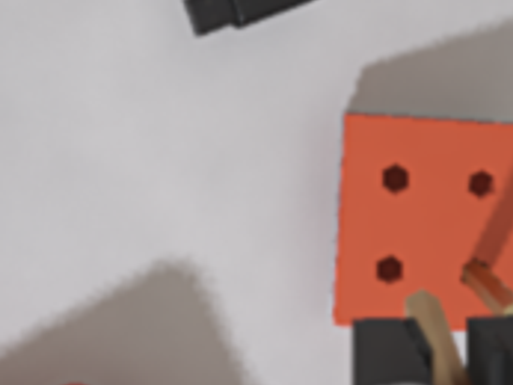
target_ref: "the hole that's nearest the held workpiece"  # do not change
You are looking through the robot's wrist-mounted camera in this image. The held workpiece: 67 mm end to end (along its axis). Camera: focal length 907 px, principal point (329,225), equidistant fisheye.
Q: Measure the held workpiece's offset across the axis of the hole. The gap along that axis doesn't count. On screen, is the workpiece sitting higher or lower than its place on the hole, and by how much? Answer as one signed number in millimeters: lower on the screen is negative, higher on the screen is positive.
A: +6.6 mm

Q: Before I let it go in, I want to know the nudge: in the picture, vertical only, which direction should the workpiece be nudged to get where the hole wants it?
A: Down

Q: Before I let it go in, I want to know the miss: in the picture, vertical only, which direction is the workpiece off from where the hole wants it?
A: Up

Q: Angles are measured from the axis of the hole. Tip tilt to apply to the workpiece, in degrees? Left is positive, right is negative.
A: +2.5°

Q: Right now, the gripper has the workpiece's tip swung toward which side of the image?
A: Right

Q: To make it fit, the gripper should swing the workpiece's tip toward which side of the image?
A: Left

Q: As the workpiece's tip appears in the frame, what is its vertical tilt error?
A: Tip tilted up

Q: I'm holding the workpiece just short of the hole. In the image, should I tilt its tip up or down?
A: Down
